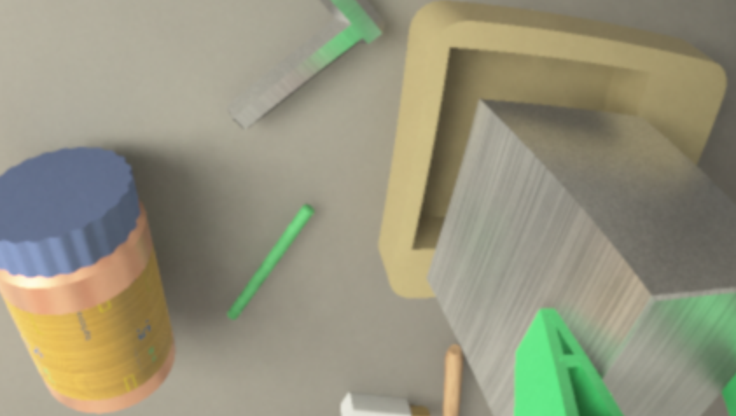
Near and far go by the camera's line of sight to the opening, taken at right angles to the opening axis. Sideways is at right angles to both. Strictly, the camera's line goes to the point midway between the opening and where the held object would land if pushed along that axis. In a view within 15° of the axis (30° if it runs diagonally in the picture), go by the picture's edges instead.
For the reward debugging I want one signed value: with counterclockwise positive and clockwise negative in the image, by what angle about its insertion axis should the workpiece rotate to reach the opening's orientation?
3°
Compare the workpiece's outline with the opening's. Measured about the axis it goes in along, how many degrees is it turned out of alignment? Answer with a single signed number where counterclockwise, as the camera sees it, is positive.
-3 degrees
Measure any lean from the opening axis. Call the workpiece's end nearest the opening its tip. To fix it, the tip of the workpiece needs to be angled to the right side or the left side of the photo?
It needs to be angled to the right side.
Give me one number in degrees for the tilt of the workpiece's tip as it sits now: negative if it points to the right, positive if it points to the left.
+4°
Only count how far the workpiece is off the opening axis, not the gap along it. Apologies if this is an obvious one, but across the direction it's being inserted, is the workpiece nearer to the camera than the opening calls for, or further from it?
further
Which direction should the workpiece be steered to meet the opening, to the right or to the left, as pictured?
It should be steered to the right.
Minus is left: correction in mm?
5.4 mm
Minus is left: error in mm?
-5.4 mm
